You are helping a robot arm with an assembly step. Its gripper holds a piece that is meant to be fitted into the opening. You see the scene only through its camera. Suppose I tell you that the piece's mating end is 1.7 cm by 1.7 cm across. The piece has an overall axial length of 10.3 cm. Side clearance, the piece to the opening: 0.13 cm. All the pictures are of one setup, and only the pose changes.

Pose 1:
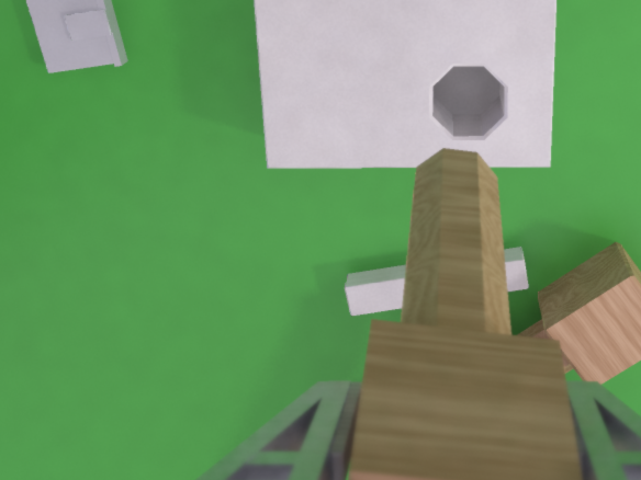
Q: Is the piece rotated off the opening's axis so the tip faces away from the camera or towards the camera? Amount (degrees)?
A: 5° towards
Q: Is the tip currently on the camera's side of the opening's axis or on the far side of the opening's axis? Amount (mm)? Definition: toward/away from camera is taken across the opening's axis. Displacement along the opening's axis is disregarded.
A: 1.0 mm to the far side

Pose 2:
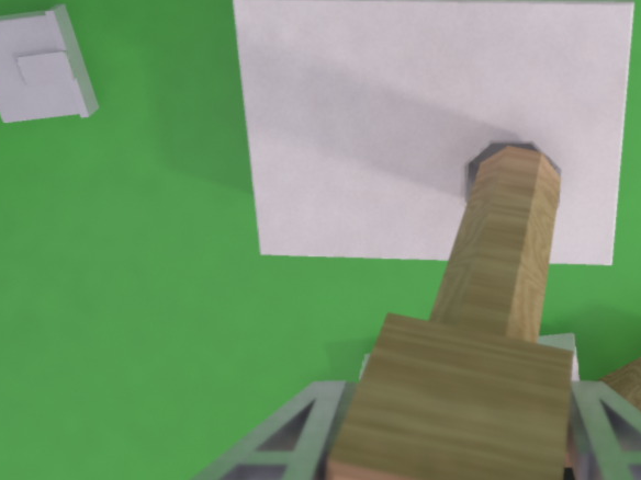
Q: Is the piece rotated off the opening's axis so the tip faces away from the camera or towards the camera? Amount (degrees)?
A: 0°
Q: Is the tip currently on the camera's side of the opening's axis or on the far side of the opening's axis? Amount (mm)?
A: 2.3 mm to the camera's side

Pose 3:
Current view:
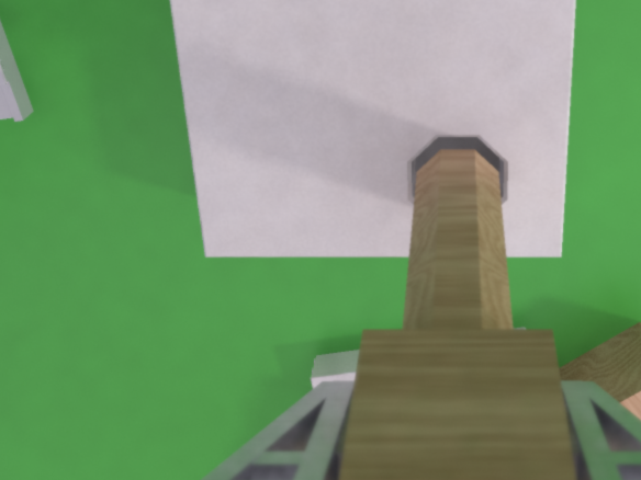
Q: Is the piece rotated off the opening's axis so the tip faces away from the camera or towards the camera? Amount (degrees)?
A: 0°
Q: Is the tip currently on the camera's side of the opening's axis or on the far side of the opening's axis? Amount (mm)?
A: 0.0 mm
